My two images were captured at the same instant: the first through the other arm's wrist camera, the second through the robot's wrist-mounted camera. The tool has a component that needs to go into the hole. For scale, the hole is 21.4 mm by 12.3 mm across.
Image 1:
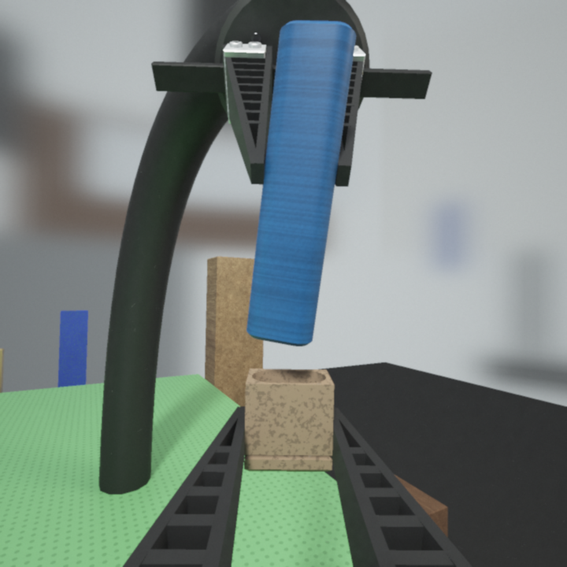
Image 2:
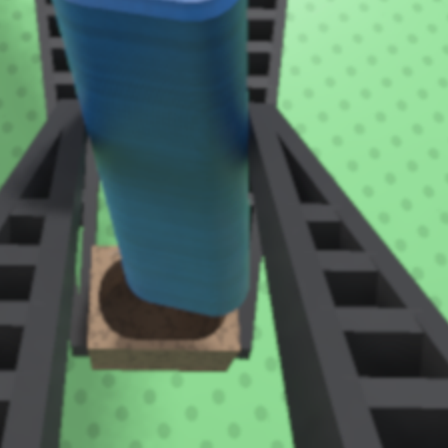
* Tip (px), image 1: (278, 338)
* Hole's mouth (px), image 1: (289, 376)
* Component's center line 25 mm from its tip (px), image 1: (289, 252)
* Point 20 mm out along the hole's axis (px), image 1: (290, 307)
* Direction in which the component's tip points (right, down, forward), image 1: [-0.12, 0.98, 0.16]
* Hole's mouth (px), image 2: (163, 296)
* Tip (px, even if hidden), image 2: (187, 275)
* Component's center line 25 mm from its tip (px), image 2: (177, 208)
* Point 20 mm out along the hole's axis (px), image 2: (168, 267)
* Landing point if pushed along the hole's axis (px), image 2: (183, 291)
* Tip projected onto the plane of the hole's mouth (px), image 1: (278, 376)

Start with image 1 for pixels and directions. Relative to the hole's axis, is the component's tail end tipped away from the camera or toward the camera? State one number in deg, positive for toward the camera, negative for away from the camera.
+7

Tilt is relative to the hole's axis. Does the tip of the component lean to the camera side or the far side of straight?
It leans to the far side, by 7°.

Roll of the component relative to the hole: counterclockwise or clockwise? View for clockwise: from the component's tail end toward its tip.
Clockwise

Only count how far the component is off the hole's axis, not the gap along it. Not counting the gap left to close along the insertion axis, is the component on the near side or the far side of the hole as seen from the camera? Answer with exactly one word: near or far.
near

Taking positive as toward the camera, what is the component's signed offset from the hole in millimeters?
+1 mm

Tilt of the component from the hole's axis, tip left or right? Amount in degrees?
6 degrees left

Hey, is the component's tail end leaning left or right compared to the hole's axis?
Right

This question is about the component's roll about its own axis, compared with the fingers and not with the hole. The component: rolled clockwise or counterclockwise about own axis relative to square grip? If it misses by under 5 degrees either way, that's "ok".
Clockwise
